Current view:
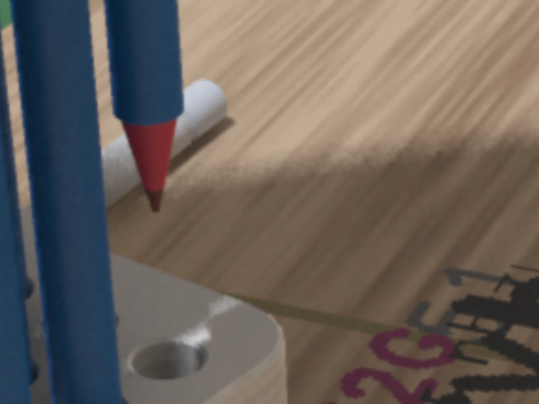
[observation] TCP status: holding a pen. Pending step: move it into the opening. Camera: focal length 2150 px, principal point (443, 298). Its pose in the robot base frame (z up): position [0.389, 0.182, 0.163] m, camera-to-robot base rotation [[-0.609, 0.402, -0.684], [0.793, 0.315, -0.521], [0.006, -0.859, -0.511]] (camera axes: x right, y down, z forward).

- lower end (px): (155, 210)
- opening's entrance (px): (167, 358)
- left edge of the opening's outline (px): (131, 360)
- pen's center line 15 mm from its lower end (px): (147, 87)
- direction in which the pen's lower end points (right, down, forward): [-0.01, 0.86, 0.51]
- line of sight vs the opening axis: 57.9°
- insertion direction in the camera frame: [-0.01, 0.86, 0.51]
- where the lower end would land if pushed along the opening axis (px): (166, 357)
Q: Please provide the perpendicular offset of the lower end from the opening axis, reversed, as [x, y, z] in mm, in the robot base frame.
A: [-0.1, 0.2, 0.0]
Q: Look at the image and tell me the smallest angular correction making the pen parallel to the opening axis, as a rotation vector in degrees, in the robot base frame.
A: [0, 0, 0]
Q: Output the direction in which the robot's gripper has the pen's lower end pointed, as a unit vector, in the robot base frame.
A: [0.00, 0.00, -1.00]
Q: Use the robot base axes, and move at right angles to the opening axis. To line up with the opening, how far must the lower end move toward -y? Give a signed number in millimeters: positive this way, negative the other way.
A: -0.2
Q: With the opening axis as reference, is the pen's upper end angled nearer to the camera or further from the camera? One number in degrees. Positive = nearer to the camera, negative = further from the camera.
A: 0.0
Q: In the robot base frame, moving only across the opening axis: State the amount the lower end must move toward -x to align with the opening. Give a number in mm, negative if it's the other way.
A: 0.1
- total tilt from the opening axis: 0.1°
